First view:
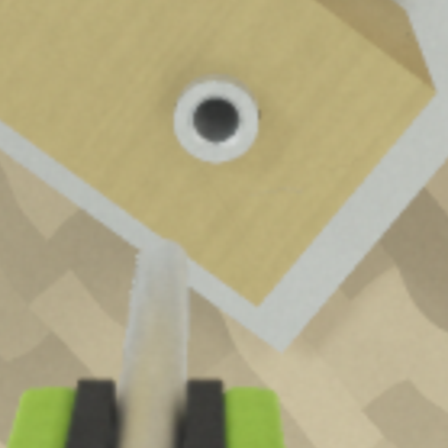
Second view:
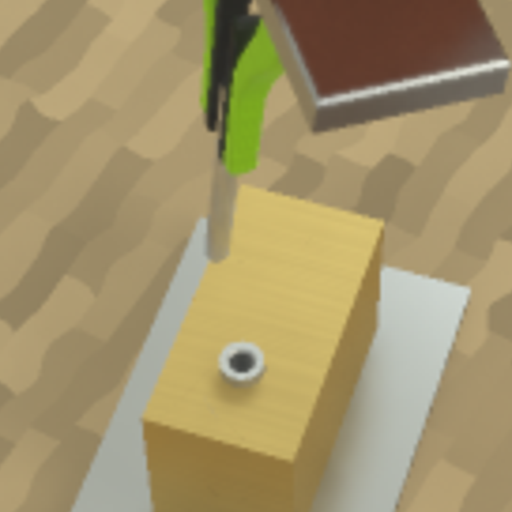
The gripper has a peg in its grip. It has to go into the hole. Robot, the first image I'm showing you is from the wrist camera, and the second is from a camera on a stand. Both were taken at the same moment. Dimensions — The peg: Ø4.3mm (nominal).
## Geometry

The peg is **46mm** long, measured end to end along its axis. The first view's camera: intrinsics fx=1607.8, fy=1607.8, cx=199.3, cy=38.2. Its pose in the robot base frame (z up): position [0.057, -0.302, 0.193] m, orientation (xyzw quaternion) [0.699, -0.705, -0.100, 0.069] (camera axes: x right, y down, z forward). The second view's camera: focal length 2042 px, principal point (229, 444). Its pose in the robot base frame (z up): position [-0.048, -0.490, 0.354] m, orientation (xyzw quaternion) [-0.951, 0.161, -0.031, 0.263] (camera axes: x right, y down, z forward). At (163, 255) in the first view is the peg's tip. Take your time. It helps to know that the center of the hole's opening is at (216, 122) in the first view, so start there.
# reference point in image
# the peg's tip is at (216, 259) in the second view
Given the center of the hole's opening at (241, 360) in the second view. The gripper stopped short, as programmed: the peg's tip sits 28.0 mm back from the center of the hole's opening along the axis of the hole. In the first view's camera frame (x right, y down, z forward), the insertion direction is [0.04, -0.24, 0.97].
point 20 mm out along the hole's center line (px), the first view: (208, 189)
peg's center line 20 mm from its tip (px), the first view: (156, 339)
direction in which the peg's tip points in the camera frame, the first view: [0.00, -0.15, 0.99]
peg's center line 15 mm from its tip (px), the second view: (221, 207)
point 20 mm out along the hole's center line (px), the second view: (239, 297)
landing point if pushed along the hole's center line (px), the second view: (220, 350)
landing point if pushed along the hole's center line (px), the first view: (181, 150)

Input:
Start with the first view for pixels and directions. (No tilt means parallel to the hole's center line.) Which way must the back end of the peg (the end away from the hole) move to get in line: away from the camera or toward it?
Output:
Away from the camera

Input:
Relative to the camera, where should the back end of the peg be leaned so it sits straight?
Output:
Away from the camera

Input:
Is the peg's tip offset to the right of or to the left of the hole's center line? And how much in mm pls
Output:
2.9 mm left

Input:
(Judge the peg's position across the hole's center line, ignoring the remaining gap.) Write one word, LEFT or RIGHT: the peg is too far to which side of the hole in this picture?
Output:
LEFT

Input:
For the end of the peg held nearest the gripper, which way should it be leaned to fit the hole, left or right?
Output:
left

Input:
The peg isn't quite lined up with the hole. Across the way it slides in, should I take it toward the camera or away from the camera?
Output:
toward

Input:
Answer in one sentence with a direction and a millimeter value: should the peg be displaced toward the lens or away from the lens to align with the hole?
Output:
It should be displaced 3.3 mm toward the lens.
